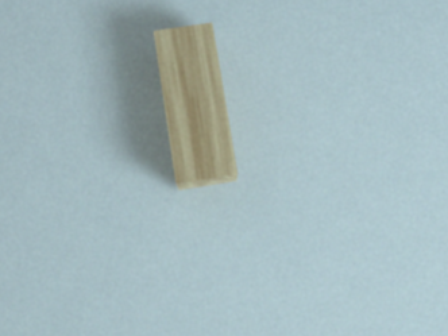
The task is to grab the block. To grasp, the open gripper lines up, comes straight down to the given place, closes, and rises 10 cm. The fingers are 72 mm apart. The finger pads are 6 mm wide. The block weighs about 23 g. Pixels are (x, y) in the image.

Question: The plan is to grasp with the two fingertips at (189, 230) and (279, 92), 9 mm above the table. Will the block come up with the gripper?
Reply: No
